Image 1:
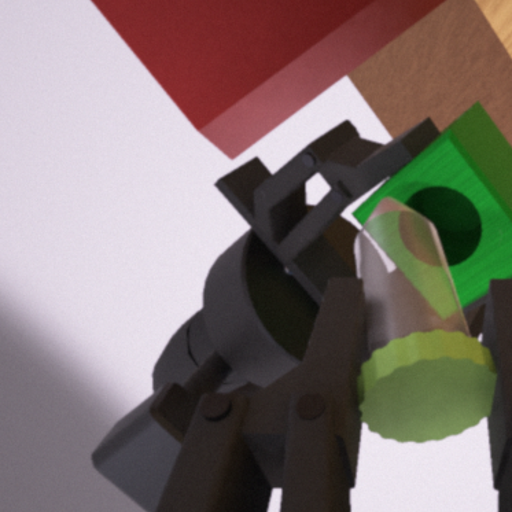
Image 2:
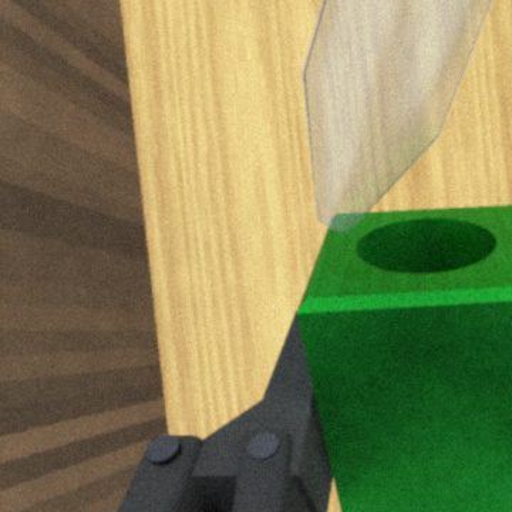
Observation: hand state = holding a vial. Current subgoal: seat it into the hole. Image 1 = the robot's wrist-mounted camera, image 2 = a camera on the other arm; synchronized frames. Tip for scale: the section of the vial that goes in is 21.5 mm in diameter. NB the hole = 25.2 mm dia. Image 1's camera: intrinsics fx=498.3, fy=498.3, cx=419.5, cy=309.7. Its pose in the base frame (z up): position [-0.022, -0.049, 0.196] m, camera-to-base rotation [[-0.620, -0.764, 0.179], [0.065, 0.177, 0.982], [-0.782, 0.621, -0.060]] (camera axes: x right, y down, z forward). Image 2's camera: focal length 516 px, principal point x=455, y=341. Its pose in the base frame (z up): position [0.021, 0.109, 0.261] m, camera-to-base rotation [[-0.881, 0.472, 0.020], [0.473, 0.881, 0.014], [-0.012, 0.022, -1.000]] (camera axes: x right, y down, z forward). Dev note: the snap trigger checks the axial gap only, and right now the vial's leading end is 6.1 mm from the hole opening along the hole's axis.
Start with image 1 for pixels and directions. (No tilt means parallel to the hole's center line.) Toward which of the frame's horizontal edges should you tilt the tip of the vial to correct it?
Toward the bottom edge
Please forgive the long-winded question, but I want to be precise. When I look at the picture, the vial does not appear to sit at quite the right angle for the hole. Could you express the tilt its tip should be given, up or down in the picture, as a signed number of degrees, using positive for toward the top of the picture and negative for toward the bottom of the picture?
-14.2°
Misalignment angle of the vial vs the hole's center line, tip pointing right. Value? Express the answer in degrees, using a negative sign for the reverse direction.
-22.2
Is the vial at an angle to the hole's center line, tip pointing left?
yes
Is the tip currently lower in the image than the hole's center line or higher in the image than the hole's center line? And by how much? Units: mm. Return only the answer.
higher, 7.9 mm
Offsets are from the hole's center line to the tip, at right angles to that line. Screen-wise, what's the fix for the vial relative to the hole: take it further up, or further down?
Take it further down on the screen.
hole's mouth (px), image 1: x=439, y=228
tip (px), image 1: x=388, y=205
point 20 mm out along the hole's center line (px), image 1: x=424, y=255
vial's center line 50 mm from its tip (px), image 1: x=416, y=333
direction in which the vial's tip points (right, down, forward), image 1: [-0.16, -0.69, 0.70]
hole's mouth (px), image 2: x=426, y=242
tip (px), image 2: x=333, y=225
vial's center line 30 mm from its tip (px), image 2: x=399, y=29
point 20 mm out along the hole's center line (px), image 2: x=419, y=123
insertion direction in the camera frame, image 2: [0.03, 0.84, 0.55]
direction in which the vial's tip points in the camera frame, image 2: [-0.40, 0.84, 0.37]
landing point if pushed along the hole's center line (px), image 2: x=339, y=259
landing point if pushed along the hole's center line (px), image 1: x=393, y=198
